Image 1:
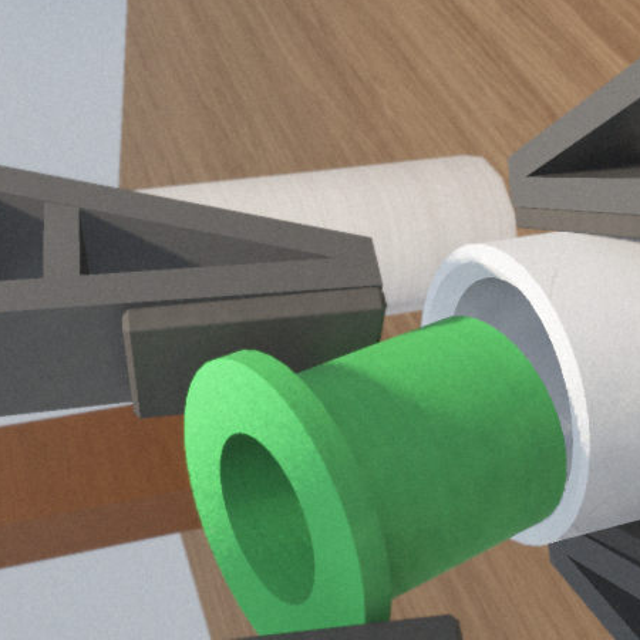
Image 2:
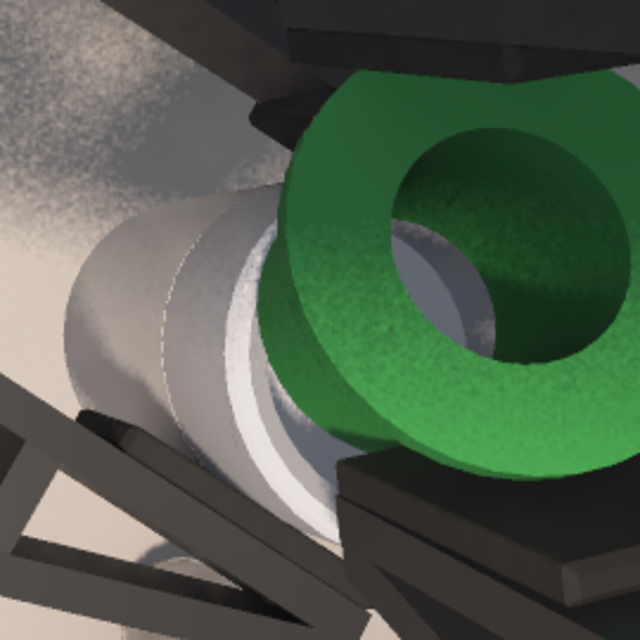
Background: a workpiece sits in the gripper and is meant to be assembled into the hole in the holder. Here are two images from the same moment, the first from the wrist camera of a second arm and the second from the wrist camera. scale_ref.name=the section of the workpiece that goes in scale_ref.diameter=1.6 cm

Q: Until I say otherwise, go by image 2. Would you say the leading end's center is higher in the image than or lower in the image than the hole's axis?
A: higher
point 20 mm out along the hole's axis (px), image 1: (254, 439)

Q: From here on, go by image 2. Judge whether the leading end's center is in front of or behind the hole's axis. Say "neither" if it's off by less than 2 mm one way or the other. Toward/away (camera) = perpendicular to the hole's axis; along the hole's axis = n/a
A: in front
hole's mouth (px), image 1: (491, 392)

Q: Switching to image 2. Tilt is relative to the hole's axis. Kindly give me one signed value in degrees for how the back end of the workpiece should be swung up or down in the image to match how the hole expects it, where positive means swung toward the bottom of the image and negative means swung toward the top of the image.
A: +11°

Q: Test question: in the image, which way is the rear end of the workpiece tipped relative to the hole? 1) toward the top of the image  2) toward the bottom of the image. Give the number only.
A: 1
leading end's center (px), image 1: (485, 419)
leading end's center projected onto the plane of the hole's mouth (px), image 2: (377, 316)

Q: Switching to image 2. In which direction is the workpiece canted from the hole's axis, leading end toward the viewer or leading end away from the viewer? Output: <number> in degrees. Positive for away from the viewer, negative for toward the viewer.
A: +5

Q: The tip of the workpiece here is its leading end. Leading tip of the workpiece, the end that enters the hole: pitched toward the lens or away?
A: Away
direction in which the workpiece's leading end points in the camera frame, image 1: [0.85, -0.20, 0.50]
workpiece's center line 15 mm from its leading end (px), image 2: (478, 263)
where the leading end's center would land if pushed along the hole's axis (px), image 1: (517, 412)
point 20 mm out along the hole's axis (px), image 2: (577, 376)
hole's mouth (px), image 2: (419, 361)
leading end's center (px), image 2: (395, 316)
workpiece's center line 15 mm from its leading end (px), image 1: (323, 491)
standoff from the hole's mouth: 2.8 mm

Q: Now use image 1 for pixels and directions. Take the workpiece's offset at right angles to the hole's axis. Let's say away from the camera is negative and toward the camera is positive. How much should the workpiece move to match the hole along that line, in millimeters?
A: -3.0 mm
